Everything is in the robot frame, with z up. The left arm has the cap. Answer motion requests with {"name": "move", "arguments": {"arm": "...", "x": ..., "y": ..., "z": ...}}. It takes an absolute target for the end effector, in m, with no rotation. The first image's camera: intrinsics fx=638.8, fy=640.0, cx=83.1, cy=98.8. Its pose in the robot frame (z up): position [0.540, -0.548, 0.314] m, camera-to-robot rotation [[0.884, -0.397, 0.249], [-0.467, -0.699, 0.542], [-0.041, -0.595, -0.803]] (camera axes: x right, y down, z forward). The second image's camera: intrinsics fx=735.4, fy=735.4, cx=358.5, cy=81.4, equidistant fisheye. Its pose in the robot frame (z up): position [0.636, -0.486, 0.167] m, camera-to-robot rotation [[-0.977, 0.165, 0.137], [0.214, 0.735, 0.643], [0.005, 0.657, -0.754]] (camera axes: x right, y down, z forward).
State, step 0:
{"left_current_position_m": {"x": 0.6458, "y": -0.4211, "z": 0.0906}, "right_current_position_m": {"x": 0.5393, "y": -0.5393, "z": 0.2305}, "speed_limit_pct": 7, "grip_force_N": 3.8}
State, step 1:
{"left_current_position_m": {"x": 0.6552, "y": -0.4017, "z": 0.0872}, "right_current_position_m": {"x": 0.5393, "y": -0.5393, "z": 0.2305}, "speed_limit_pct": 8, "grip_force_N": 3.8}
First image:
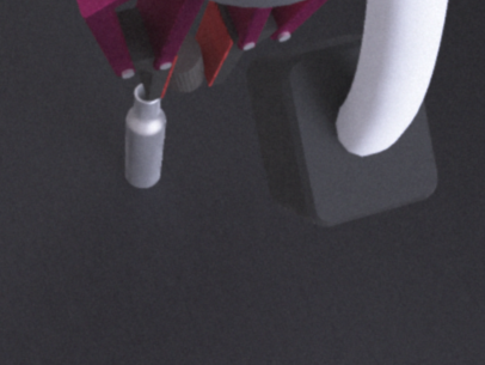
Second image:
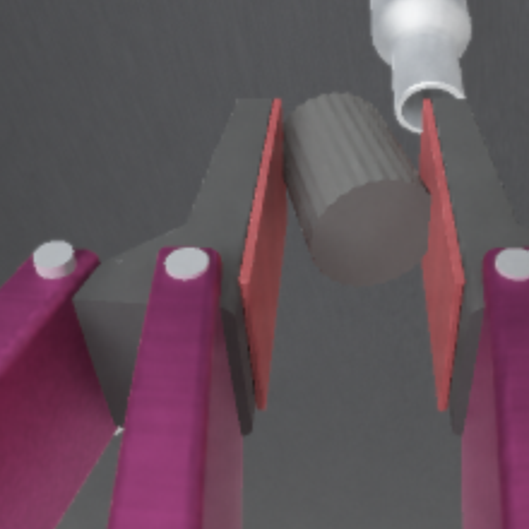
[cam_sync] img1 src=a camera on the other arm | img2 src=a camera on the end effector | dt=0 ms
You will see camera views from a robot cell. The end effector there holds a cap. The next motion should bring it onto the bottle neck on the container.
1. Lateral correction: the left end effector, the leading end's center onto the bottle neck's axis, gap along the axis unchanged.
{"name": "move", "arguments": {"arm": "left", "x": 0.6387, "y": -0.3974, "z": 0.0872}}

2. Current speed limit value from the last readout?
8%

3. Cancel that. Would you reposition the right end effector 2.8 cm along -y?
{"name": "move", "arguments": {"arm": "right", "x": 0.5393, "y": -0.5673, "z": 0.2305}}
